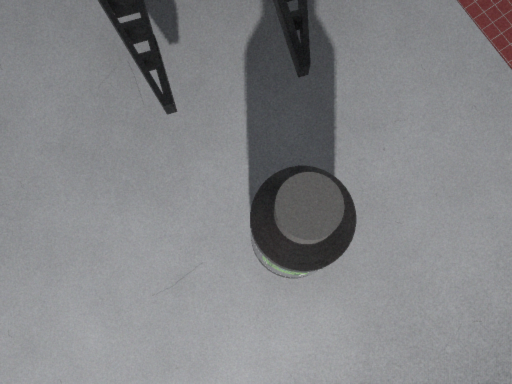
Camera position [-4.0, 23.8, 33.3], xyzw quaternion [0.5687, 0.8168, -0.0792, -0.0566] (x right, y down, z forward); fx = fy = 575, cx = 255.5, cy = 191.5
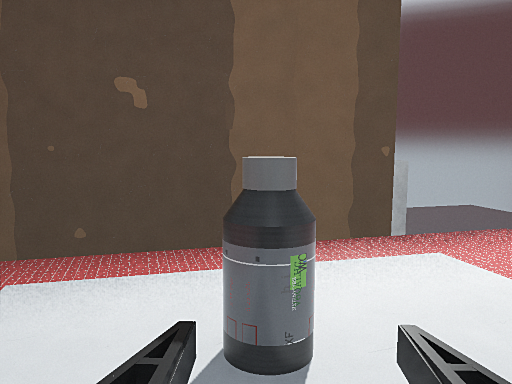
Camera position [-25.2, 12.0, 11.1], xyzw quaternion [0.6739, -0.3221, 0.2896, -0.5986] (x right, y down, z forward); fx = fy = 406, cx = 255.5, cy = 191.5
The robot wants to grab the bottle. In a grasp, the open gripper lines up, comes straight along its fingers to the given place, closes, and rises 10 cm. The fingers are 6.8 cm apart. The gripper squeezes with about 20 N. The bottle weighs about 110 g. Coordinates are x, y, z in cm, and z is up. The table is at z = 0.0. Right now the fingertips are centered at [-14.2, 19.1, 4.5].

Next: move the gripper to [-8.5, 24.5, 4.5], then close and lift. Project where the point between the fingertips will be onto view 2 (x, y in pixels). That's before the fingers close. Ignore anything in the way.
[269, 270]

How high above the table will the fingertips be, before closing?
4.5 cm

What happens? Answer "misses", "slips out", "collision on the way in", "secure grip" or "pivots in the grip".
secure grip

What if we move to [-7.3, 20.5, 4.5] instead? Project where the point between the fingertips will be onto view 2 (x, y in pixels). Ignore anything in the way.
[348, 281]
